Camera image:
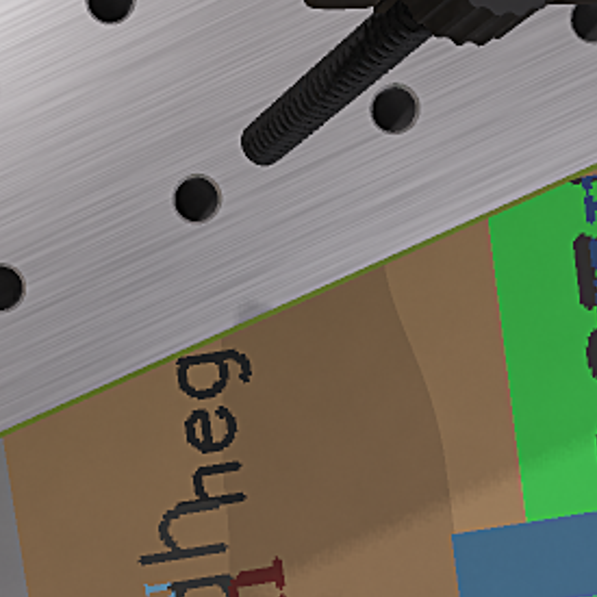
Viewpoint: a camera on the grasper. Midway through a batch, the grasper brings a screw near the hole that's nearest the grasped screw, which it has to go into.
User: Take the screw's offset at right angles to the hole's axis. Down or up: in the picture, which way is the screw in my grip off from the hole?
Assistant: up

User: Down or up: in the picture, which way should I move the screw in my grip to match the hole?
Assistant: down

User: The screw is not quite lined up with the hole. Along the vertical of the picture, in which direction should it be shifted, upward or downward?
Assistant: Downward

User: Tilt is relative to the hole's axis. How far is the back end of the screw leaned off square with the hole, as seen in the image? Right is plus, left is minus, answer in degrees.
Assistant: 13°

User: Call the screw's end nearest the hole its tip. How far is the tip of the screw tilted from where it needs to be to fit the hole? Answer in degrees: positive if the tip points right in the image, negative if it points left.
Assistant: -13°

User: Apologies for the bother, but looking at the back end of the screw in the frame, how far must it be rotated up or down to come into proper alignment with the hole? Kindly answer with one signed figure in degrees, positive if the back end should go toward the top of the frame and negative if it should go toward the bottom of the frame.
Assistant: -15°
